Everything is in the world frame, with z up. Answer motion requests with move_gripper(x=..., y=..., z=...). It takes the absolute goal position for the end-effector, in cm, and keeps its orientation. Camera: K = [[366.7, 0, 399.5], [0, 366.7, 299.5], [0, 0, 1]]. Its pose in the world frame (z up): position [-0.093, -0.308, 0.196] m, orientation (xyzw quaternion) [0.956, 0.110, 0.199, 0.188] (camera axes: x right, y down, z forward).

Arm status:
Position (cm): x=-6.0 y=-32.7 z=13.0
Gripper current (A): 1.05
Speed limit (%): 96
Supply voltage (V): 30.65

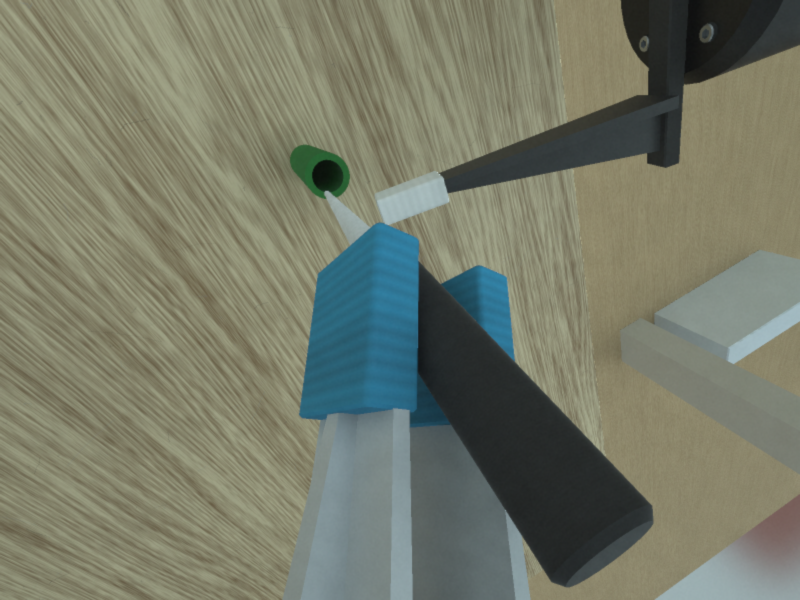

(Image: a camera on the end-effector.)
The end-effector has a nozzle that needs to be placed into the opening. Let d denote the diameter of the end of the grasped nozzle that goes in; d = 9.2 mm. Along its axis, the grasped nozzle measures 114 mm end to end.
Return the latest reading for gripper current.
1.05 A
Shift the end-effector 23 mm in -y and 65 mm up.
move_gripper(x=-6.0, y=-35.0, z=19.5)
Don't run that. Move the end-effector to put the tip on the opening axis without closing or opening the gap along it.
move_gripper(x=-5.9, y=-32.2, z=13.0)
